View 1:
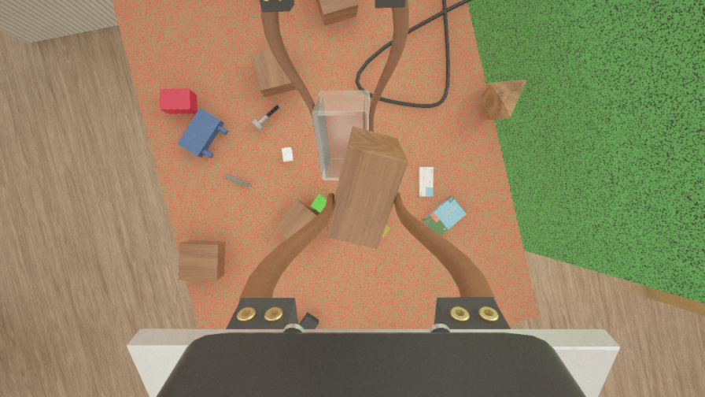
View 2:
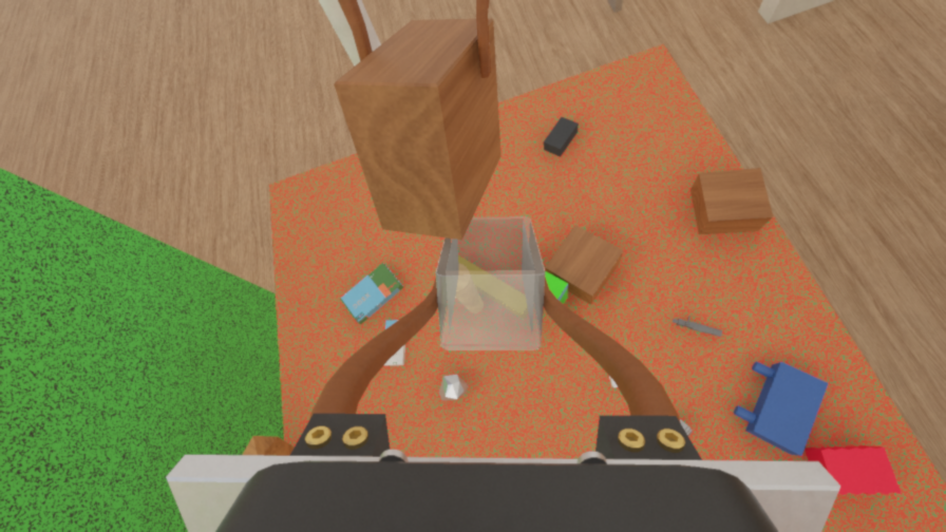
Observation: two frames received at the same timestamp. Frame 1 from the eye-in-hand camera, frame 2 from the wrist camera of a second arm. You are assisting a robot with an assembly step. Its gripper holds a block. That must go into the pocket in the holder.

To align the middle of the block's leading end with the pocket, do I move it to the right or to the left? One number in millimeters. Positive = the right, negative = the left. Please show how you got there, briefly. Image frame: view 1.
Leading end at [364, 169], pocket at [342, 149]
Gap along the axis ≈ 21.2 mm
Pushed straight in, it lands at [365, 152]
Its miss has a component of 23.1 px to the right
Scale that way ≈ 1.29 px/mm
Offset = 23.1 / 1.29 = 17.9 mm
Answer: -17.9
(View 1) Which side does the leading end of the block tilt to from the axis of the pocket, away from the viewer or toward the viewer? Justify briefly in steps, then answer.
If it were straight, the block would be seen about 39° from end-on
It's seen about 19° from end-on
Its tail end leans 39 - 19 = 20° toward the viewer, so its leading end points away from the viewer
Answer: Away
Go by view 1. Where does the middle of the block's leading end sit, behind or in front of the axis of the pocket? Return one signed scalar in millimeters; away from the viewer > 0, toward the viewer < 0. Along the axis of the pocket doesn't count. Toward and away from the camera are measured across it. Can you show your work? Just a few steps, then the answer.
View 1: leading end at [364, 169], pocket at [342, 149]
View 2: leading end at [446, 191], pocket at [489, 241]
Let g be the gap along the axis, d the offset away from view 1's camera, and s the offset to the right in view 1
s ≈ 17.8 mm
In view 1 it looks 11.8 mm out along the axis: 0.58 g + 0.81 d - 0.05 s = 11.8
In view 2 it looks 20.8 mm out along the axis: 0.93 g + 0.37 d + 0.06 s = 20.8
Solving: g = 21.0 mm, d = 0.7 mm
Answer: 0.7
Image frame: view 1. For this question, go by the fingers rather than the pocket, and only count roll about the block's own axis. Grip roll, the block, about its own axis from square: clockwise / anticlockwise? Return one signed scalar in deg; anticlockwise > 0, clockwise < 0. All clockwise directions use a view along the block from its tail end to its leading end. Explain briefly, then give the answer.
Across its leading end, its midline runs from [343, 164] to [384, 175]
Square in the fingers, that would run from [342, 170] to [385, 169]
So it's rolled about 16° clockwise
Answer: -16
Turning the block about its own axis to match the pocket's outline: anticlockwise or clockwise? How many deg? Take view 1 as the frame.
16° anticlockwise
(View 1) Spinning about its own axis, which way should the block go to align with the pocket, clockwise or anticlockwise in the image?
It should go anticlockwise.
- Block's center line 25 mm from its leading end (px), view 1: [364, 182]
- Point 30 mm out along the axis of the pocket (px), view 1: [338, 174]
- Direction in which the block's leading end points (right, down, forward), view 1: [0.03, -0.40, 0.91]
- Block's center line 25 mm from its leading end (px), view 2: [437, 135]
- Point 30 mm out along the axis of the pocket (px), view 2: [489, 170]
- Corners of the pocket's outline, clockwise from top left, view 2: [456, 219], [523, 218], [535, 270], [445, 270]
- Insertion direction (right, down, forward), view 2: [0.03, 0.90, 0.43]
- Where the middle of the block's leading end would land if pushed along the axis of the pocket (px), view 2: [449, 238]
